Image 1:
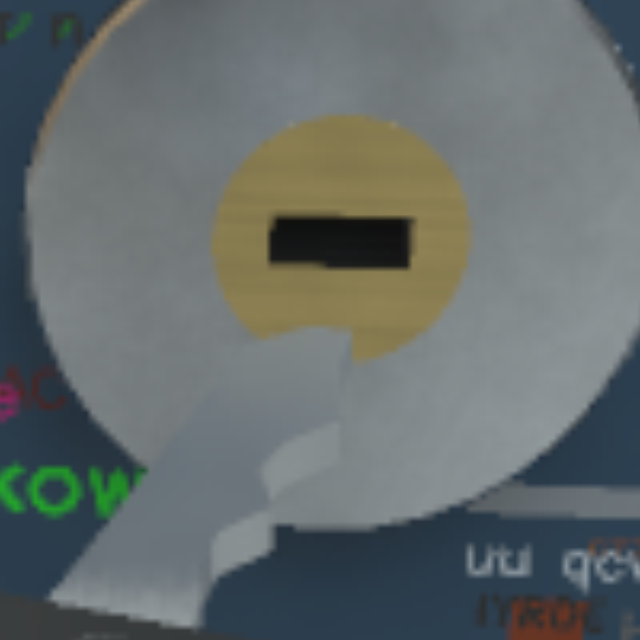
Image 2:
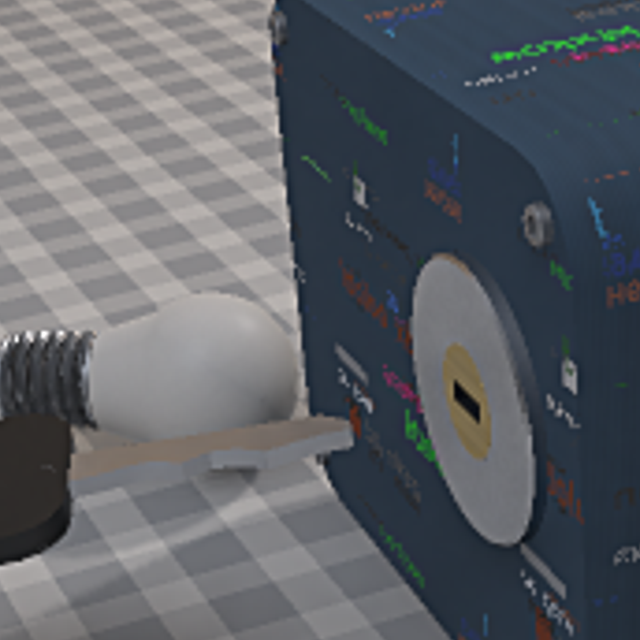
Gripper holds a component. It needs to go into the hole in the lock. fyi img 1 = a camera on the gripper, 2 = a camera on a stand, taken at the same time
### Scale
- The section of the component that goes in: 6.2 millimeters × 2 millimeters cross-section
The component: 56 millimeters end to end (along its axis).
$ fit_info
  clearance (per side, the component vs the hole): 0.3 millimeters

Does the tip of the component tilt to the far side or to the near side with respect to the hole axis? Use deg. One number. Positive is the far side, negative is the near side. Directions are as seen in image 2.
-16.9
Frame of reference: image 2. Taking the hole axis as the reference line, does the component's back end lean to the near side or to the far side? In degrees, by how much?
Far side, 16.9 degrees
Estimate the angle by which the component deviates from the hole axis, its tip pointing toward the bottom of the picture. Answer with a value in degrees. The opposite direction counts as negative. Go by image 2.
4.8
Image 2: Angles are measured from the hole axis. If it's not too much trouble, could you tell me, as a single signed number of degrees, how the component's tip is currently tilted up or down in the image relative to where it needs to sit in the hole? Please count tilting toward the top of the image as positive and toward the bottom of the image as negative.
-4.8°
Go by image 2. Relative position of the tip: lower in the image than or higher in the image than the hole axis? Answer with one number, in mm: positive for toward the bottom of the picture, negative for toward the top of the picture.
0
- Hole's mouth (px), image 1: [340, 241]
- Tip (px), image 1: [331, 349]
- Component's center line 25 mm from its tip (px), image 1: [148, 602]
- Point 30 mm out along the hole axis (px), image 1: [353, 494]
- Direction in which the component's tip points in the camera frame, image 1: [0.38, -0.55, 0.74]
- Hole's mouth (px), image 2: [466, 401]
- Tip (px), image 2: [352, 433]
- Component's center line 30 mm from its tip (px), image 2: [61, 478]
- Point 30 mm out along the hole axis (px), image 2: [185, 469]
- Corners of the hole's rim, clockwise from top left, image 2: [453, 377], [479, 403], [480, 426], [454, 400]
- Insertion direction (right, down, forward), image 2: [0.96, -0.23, 0.18]
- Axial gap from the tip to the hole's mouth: 12 mm
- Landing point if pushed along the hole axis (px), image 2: [465, 406]
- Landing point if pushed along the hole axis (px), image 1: [327, 256]
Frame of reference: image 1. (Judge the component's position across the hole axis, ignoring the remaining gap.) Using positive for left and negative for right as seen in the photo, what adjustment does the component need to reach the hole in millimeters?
-1 mm
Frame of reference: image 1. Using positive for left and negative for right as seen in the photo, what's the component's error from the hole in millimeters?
+1 mm
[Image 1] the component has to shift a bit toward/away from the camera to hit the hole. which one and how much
toward, 1 mm
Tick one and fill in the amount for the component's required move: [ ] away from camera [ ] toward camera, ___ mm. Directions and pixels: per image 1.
Toward camera, 1 mm
